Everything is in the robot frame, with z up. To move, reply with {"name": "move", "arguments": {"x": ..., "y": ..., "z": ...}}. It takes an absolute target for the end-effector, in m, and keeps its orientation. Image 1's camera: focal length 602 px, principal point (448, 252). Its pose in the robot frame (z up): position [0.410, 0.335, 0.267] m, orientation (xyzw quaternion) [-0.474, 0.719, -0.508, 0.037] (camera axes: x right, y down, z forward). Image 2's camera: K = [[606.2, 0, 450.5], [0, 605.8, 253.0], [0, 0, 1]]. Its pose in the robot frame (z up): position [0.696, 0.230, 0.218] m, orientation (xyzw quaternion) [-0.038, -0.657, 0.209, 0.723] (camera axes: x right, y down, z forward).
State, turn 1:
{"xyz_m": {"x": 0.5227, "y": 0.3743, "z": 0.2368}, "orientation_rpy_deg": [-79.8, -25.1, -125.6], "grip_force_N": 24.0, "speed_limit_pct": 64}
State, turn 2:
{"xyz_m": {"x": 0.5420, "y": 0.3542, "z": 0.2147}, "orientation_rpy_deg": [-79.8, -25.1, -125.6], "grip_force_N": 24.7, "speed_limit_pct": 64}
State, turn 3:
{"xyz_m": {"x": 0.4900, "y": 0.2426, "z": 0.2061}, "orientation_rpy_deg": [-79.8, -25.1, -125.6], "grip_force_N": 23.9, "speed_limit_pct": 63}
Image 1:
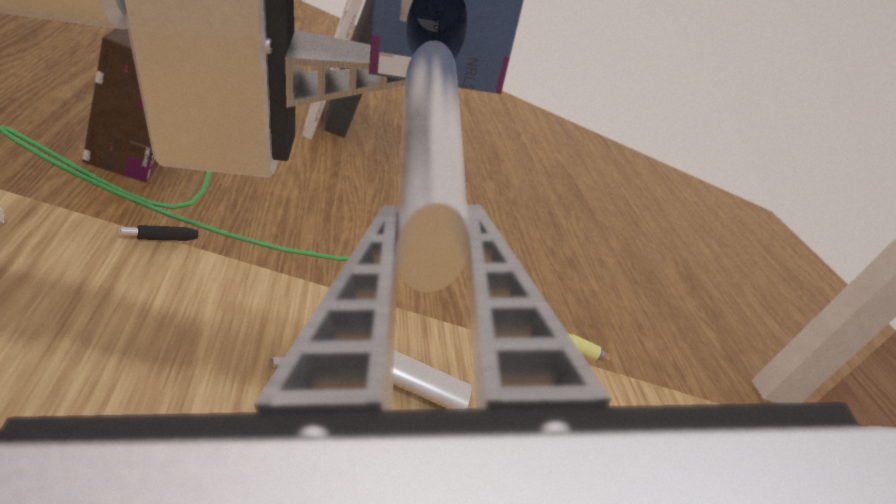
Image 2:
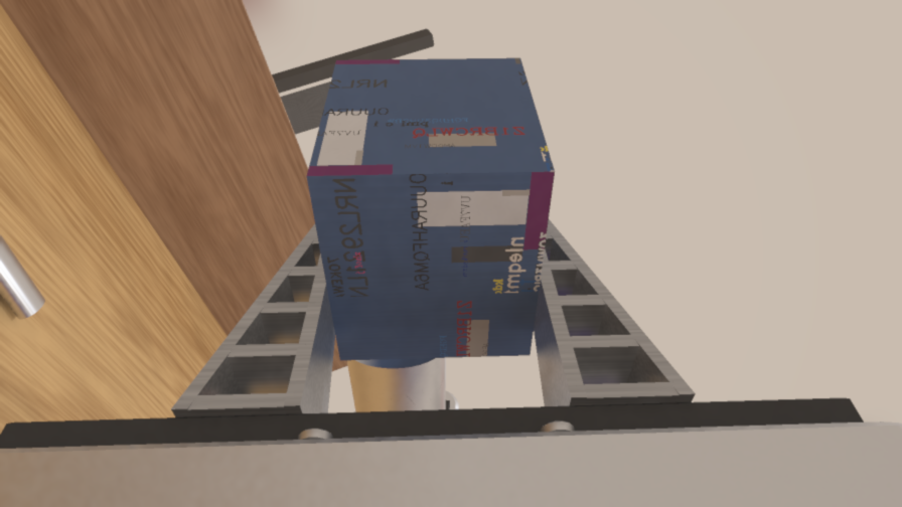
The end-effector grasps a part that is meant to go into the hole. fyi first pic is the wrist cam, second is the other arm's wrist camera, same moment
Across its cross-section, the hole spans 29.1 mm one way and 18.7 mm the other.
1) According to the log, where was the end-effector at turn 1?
{"x": 0.5227, "y": 0.3743, "z": 0.2368}
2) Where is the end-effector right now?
{"x": 0.4900, "y": 0.2426, "z": 0.2061}
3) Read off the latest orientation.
[-79.8, -25.1, -125.6]
